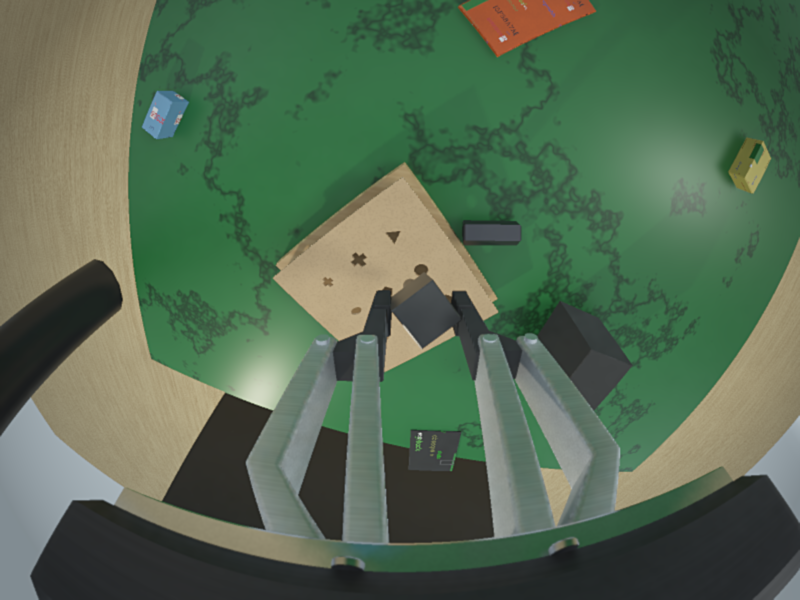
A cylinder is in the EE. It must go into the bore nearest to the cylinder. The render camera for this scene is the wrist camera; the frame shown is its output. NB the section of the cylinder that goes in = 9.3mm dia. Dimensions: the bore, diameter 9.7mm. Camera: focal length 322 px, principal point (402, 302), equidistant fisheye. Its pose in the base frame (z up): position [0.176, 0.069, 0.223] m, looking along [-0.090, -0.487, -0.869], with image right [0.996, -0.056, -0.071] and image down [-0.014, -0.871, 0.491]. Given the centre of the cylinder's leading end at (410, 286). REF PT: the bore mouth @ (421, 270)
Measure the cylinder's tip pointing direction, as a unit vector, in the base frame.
[-0.15, -0.30, -0.94]
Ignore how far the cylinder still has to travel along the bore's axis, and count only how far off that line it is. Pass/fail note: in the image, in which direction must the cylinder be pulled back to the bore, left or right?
Right
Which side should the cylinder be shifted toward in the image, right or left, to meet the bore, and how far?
Right, 7.6 mm
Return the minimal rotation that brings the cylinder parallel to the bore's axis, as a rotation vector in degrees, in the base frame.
[23, -5, -2]
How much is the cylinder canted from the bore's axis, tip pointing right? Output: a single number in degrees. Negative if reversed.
-6
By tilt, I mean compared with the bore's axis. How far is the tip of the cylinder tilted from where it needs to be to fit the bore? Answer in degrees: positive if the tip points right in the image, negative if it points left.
-6°
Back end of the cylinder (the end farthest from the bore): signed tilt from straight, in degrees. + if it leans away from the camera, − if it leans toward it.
-23°
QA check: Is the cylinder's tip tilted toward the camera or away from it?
The tip is tilted 23° away from the camera.
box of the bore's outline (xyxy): [413, 263, 428, 276]
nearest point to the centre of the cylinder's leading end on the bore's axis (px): (422, 285)
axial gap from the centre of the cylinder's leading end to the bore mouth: 18.8 mm
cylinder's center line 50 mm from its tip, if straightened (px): (412, 340)
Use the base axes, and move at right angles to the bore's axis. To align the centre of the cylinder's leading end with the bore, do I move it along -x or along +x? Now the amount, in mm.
+x, 7.6 mm
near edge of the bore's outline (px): (420, 263)
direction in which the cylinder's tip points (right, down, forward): [-0.07, -0.20, 0.98]
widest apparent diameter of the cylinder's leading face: 14 px
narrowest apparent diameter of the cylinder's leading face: 13 px
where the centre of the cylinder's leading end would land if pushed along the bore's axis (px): (409, 271)
